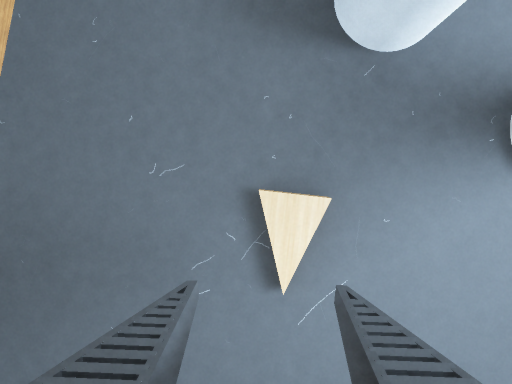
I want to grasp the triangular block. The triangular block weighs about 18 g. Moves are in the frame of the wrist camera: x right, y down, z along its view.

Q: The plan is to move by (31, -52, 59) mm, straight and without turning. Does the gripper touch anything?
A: No
